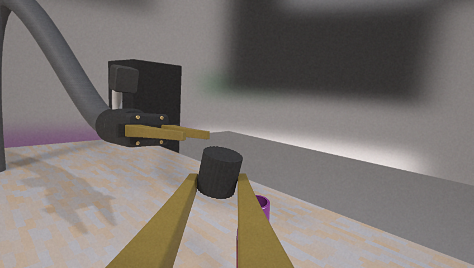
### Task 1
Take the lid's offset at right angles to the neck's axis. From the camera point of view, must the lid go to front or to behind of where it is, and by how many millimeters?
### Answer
To front, 7 mm
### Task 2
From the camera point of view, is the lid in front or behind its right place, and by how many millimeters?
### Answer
Behind, 7 mm
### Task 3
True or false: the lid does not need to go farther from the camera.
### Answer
True
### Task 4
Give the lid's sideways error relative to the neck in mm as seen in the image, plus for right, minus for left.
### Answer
-24 mm
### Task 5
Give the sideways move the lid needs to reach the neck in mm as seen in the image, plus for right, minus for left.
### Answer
+24 mm
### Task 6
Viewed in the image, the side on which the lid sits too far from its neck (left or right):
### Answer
Left
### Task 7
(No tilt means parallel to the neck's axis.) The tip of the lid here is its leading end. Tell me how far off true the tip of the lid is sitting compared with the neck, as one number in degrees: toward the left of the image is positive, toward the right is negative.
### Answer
13°
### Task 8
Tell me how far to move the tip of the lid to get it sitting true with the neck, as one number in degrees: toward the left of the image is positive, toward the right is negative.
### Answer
-13°
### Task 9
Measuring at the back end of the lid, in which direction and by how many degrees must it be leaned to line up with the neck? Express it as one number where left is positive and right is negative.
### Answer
+13°
